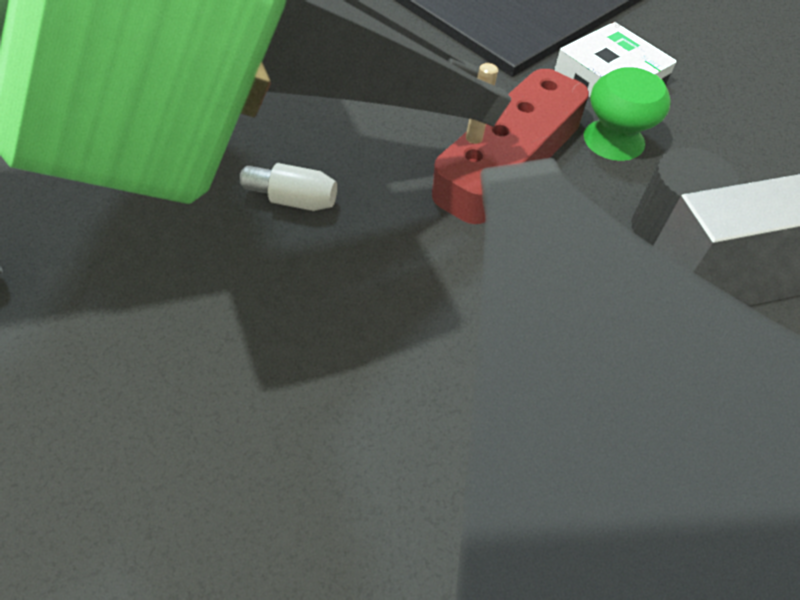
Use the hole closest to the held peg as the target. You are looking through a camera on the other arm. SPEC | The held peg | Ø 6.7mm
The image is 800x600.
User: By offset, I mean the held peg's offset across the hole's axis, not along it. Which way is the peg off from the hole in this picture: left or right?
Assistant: left

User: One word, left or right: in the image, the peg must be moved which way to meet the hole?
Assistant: right

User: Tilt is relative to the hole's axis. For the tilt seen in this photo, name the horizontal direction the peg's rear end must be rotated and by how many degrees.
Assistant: Left, 2.6°

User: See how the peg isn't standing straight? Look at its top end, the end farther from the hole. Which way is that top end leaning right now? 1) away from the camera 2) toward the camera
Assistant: 1

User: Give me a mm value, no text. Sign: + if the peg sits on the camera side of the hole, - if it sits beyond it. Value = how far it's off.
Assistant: 2.0

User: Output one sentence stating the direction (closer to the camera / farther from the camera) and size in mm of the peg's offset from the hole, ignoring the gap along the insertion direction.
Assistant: The peg is 2.0 mm closer to the camera.

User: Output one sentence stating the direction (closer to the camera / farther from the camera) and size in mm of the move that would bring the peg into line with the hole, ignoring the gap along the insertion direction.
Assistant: Move it 2.0 mm farther from the camera.
